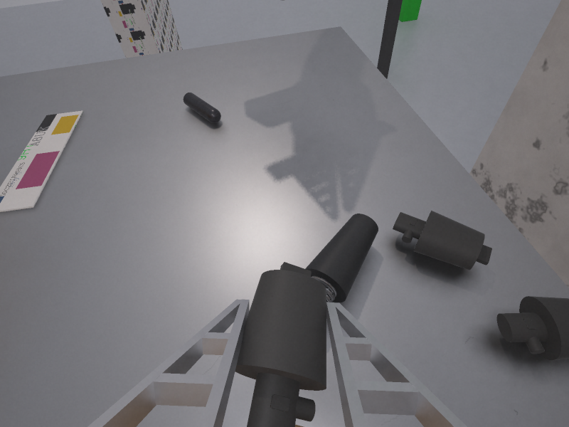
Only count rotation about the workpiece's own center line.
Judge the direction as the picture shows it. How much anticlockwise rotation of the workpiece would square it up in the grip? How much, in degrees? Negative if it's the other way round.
22
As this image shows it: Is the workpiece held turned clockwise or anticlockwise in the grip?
clockwise
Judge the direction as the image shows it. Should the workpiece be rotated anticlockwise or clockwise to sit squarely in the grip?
anticlockwise
